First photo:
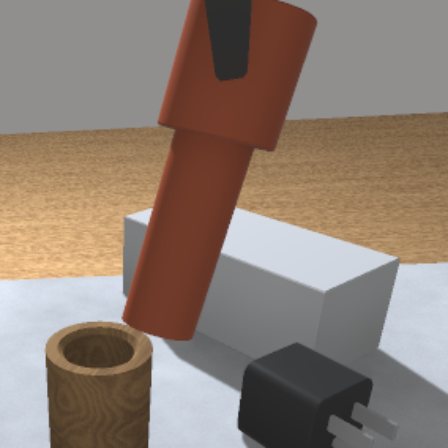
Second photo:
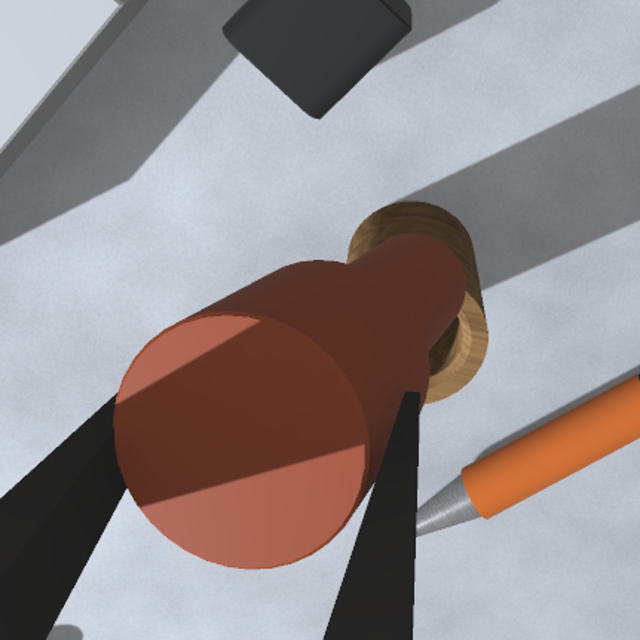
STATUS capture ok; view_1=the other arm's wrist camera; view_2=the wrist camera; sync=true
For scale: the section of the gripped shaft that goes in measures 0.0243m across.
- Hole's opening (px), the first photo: (98,346)
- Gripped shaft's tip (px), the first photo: (157,327)
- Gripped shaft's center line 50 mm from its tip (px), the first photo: (203,174)
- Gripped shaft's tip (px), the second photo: (414,285)
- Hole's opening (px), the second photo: (413,340)
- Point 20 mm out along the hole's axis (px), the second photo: (414,384)
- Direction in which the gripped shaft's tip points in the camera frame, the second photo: [0.14, -0.14, 0.98]
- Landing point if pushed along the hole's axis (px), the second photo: (413,268)
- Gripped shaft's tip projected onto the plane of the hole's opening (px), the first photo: (156,350)
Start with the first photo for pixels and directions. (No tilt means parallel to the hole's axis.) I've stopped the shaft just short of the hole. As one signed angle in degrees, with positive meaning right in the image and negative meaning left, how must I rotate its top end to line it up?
-14°
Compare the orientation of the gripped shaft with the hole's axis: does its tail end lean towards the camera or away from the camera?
Away
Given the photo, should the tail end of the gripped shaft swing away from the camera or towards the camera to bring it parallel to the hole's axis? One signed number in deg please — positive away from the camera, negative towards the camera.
-13
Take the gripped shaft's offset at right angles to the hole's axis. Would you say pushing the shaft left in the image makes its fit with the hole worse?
No
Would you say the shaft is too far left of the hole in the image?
No
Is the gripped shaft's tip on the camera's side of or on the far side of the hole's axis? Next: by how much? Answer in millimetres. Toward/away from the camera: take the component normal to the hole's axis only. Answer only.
Camera's side, 2.3 mm
